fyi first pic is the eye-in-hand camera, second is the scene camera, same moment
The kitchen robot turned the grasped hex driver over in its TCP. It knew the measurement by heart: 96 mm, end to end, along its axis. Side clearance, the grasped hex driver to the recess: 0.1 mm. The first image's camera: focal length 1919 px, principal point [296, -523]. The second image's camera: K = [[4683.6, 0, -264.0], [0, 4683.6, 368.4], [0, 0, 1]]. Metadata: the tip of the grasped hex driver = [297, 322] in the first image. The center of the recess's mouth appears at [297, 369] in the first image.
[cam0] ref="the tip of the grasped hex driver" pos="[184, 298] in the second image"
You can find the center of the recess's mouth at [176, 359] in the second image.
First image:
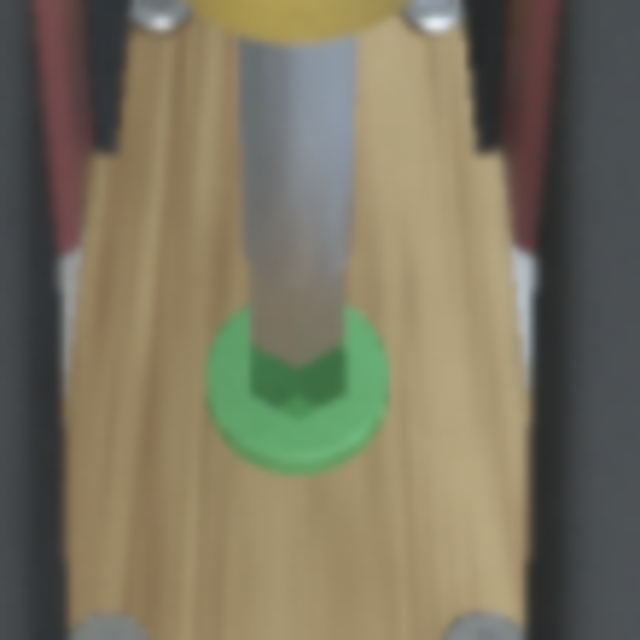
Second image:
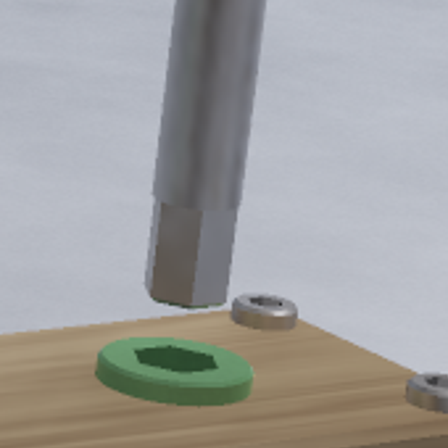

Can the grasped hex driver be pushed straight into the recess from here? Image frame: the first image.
Yes. It's lined up and straight, so guide it straight in.
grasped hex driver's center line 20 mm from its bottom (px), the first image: [297, 151]
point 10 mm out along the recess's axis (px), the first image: [297, 290]
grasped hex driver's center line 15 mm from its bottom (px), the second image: [202, 148]
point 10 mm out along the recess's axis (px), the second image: [188, 260]
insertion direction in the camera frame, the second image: [-0.09, 0.95, 0.30]
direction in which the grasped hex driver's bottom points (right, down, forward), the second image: [-0.09, 0.95, 0.30]
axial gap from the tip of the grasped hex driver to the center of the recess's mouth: 6.1 mm
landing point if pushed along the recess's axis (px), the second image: [176, 359]
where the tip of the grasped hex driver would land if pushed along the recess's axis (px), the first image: [297, 370]

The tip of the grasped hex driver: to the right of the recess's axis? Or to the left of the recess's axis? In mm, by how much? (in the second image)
0.1 mm right
